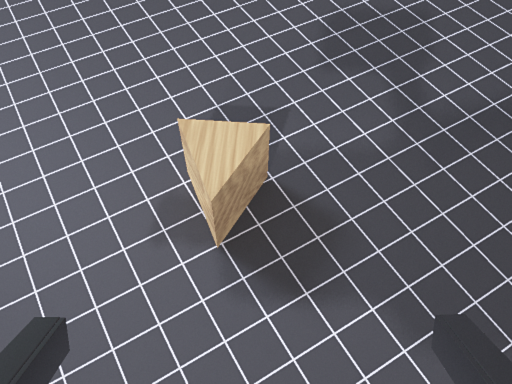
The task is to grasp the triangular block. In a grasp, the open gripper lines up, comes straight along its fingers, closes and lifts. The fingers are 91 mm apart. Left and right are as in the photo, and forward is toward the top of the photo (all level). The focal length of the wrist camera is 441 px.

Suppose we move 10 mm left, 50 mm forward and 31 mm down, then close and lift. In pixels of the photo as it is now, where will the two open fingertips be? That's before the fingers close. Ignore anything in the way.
(103, 224) and (348, 223)

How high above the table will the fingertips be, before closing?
26 mm

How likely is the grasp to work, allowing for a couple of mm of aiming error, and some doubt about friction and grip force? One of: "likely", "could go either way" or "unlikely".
could go either way
